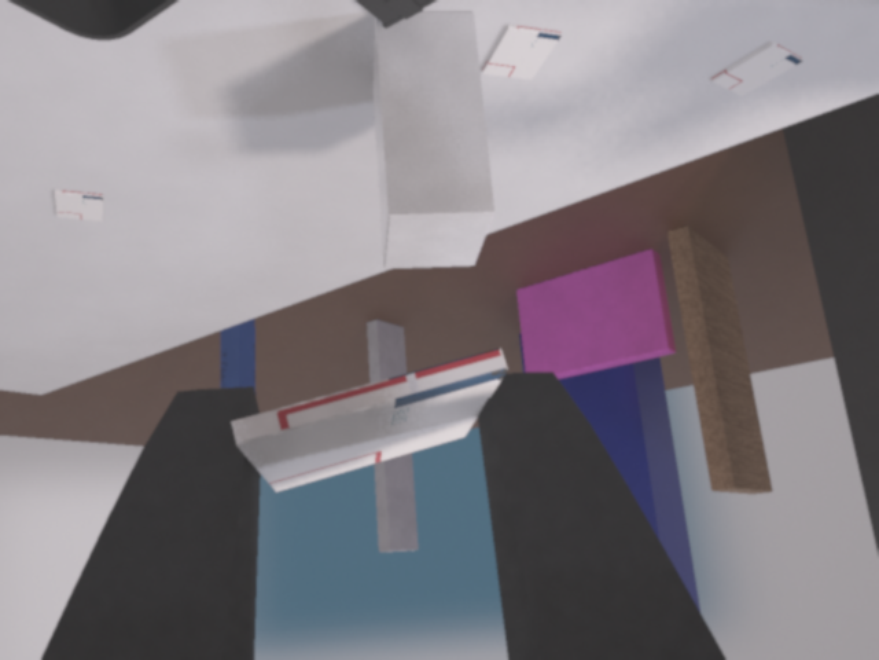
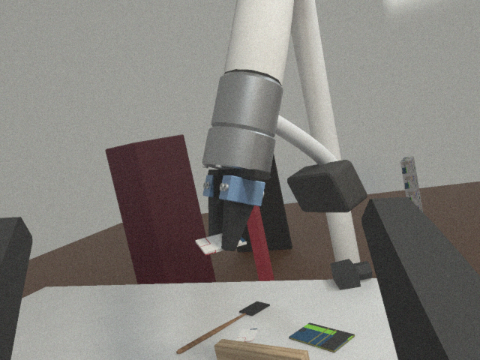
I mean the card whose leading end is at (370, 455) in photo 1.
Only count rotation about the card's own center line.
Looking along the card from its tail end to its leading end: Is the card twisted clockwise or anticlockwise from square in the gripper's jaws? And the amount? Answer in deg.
Anticlockwise, 13°
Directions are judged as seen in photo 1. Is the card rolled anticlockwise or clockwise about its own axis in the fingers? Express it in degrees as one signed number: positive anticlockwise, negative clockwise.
13
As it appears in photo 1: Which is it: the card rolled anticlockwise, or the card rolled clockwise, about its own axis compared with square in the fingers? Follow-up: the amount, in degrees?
Anticlockwise, 13°
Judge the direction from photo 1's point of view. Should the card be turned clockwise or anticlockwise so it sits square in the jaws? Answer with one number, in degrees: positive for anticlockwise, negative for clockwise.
-13
